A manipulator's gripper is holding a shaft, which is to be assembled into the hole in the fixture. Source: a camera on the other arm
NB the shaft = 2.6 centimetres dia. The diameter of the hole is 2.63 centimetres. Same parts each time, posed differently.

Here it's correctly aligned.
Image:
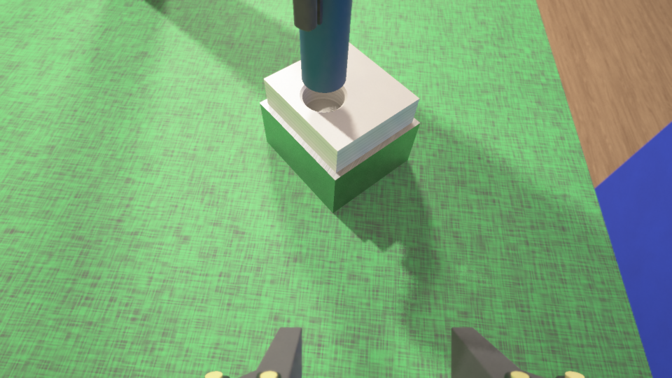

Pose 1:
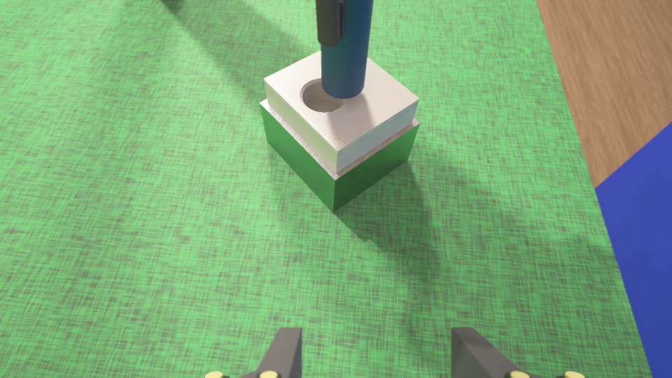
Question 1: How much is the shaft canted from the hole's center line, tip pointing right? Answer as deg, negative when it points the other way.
1.2
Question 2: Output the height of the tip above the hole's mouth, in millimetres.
4.9 mm

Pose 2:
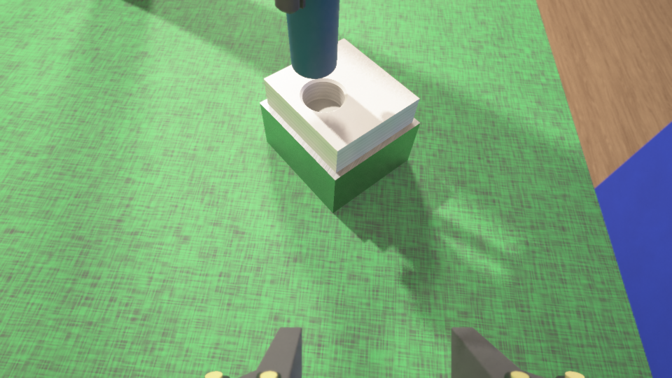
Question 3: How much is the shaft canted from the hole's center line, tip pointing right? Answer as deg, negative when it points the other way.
0.7
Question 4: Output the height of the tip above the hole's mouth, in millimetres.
21.3 mm

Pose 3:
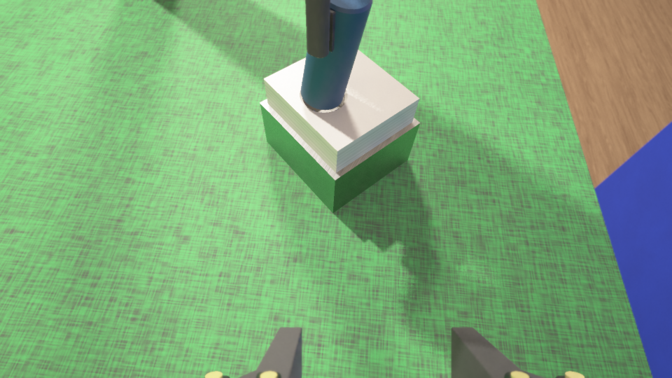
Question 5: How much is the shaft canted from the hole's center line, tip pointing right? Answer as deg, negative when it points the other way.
-8.8
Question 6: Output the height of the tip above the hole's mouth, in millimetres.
2.5 mm

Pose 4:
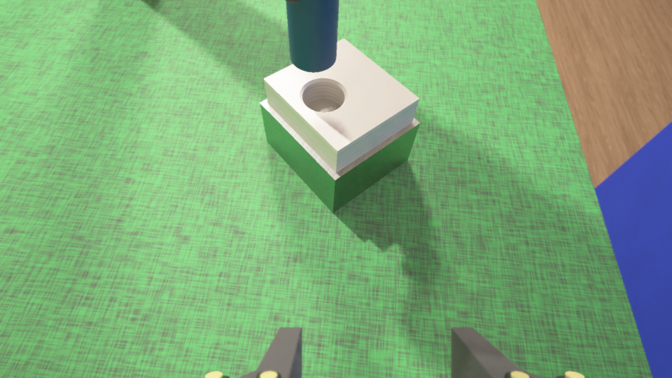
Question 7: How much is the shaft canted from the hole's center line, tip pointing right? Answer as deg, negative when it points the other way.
0.0
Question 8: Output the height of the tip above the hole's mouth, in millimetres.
24.1 mm

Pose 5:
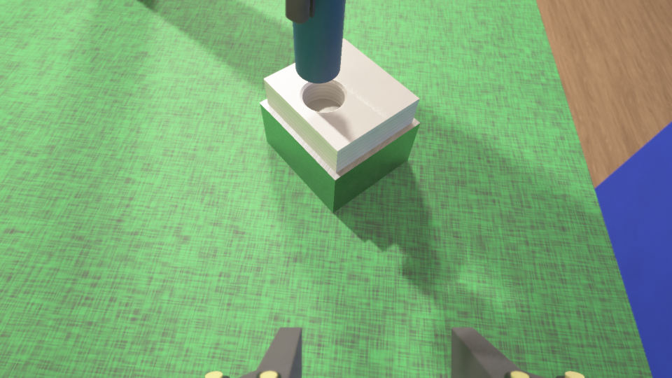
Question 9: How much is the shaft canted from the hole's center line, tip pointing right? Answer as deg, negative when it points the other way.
-0.5
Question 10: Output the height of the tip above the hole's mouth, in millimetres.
17.8 mm

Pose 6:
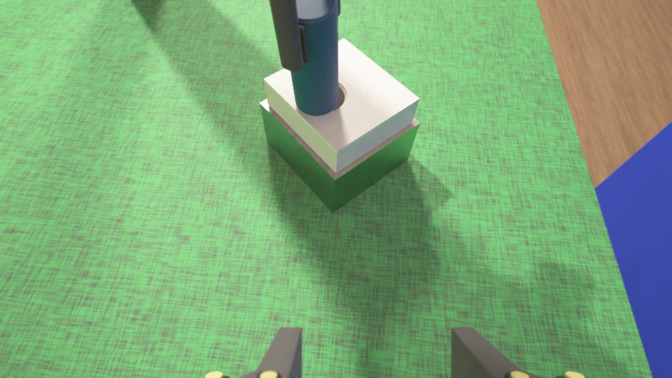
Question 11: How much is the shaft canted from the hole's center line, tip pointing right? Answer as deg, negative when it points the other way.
2.9
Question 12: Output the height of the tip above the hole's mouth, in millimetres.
1.5 mm

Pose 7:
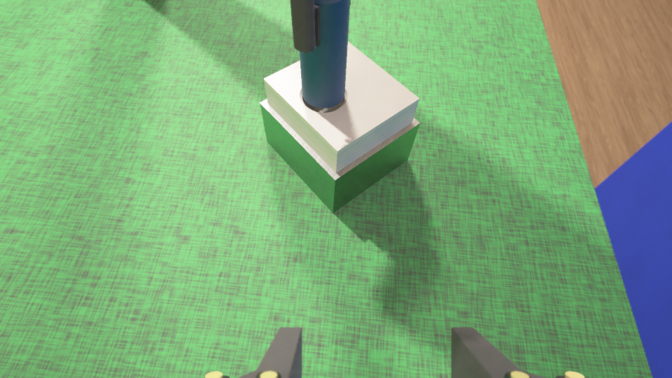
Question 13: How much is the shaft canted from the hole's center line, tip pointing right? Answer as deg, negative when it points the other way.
0.9
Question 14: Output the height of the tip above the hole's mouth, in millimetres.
0.6 mm
